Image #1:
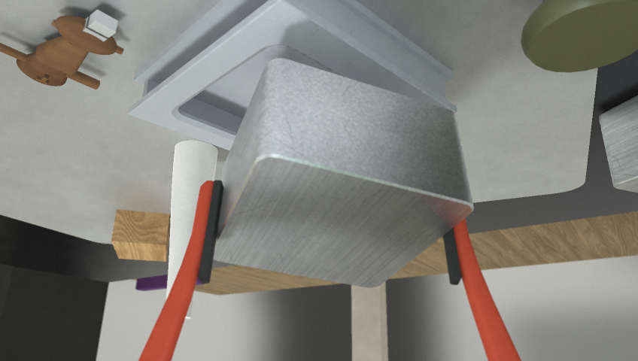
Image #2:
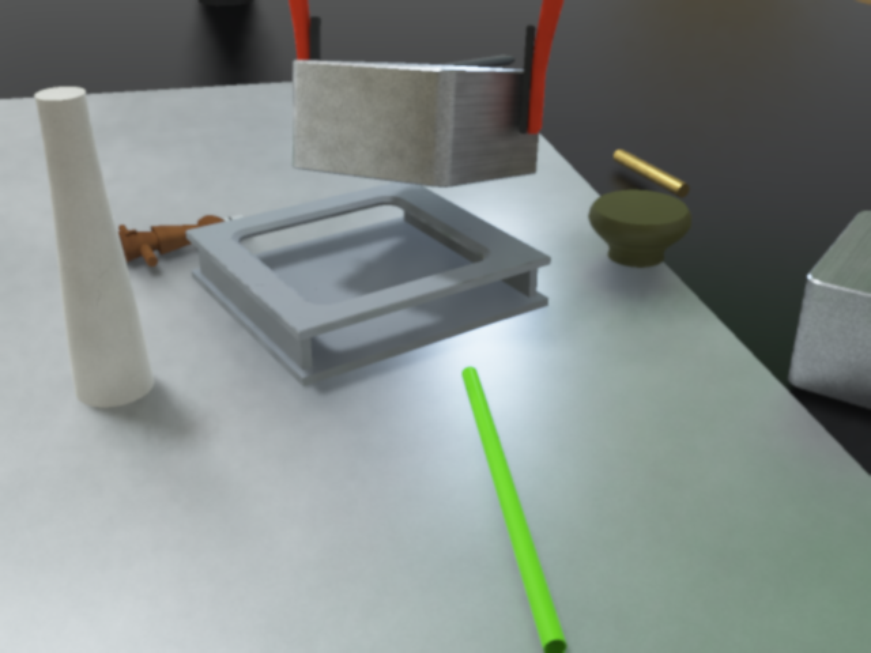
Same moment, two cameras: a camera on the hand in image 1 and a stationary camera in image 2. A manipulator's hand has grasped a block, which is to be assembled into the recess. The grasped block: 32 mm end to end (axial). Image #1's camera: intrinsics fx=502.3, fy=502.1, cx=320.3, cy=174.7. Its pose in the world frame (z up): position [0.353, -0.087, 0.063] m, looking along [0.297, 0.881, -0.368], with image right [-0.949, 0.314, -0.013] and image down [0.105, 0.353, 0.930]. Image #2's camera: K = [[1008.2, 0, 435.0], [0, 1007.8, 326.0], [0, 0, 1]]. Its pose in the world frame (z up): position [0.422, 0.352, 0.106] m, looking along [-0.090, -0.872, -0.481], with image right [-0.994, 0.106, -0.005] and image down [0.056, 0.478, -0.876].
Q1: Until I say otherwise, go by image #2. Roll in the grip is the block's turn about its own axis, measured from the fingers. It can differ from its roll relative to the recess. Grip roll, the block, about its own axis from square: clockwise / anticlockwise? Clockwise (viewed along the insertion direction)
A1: clockwise

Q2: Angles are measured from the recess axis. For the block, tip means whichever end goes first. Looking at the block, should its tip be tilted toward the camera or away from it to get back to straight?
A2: away

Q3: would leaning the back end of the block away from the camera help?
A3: no

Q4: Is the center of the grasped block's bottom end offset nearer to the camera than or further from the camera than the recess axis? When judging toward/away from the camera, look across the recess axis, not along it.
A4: further

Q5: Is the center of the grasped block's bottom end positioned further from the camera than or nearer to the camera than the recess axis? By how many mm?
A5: further, 11.8 mm

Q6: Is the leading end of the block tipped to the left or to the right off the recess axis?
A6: left

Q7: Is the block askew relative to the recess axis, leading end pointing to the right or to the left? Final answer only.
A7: left

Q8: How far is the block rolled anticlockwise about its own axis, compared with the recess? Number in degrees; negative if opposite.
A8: 22.7

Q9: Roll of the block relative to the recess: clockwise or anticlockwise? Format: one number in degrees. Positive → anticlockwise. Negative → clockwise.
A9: 22.7

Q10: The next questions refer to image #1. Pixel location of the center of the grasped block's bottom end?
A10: (330, 145)

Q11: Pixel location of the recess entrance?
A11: (288, 115)

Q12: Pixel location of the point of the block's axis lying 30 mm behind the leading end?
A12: (330, 229)

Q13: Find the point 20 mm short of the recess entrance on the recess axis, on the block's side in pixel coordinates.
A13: (286, 166)

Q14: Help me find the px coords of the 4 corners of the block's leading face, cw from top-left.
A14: (270, 52), (462, 112), (371, 209), (219, 174)

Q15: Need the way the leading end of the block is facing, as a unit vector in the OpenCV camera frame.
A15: [0.01, -0.81, 0.58]

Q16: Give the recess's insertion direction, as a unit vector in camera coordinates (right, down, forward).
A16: [0.01, -0.93, 0.37]

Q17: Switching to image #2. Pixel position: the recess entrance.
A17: (358, 244)

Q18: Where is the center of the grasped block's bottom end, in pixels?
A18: (416, 170)

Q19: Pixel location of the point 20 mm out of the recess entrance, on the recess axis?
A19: (356, 183)

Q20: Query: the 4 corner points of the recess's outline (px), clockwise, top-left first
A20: (232, 233), (391, 195), (491, 254), (318, 304)

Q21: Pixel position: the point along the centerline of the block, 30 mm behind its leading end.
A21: (420, 72)

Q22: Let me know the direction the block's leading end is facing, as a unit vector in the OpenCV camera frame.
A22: [-0.05, 0.96, 0.26]

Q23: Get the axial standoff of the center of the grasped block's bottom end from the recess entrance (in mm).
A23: 19.5 mm

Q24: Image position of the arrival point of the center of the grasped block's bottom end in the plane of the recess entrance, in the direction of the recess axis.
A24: (417, 227)

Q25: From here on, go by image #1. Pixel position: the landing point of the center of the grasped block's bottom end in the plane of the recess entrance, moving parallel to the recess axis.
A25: (331, 92)
